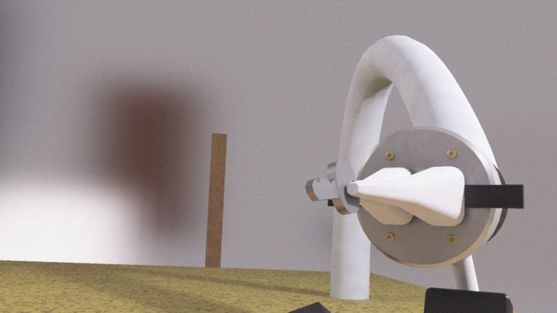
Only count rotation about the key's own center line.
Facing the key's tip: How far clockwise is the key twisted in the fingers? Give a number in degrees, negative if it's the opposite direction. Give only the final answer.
-12
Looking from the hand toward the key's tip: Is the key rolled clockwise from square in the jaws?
yes
